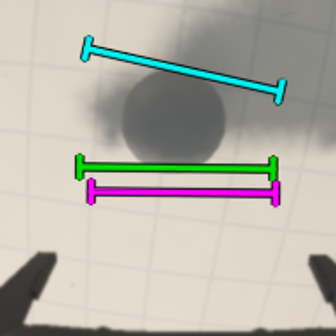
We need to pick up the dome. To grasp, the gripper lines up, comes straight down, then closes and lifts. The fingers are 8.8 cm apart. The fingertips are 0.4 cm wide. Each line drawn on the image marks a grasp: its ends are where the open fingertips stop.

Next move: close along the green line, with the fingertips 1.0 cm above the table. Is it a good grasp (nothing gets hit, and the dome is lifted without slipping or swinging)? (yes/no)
no
